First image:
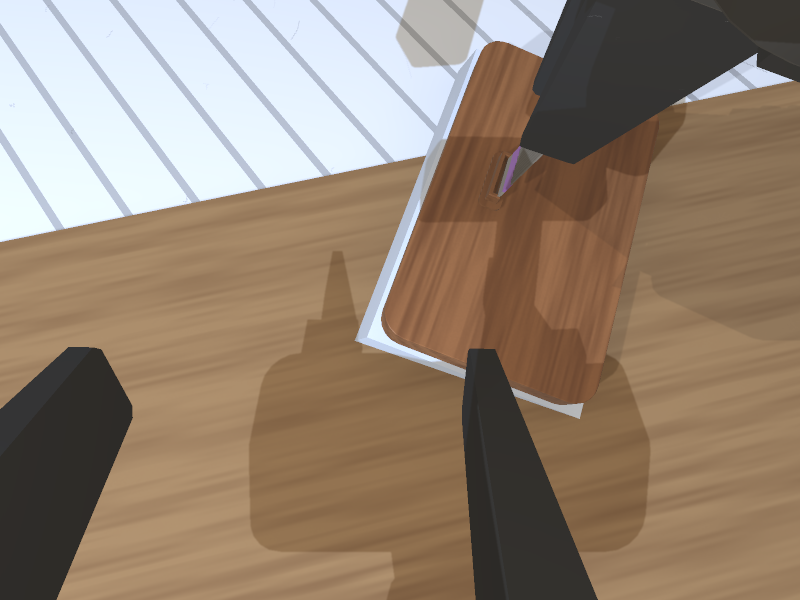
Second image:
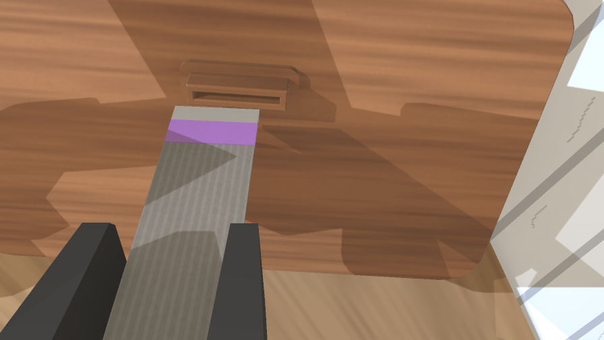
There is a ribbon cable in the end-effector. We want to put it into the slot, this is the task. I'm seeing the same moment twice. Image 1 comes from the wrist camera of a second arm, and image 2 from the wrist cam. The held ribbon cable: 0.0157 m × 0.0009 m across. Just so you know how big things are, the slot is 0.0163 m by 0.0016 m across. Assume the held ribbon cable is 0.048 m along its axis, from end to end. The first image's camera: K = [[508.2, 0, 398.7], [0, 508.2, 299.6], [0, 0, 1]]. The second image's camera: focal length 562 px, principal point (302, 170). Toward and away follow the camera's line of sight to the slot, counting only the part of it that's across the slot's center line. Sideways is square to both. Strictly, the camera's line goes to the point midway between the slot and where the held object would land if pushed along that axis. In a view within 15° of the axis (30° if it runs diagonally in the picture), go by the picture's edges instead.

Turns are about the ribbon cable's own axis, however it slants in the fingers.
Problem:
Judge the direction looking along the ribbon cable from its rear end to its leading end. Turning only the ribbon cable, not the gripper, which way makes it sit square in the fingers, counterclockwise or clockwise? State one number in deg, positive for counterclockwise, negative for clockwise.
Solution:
3
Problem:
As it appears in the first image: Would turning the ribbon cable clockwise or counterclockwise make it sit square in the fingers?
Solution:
counterclockwise
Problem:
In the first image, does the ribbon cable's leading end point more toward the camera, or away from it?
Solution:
away
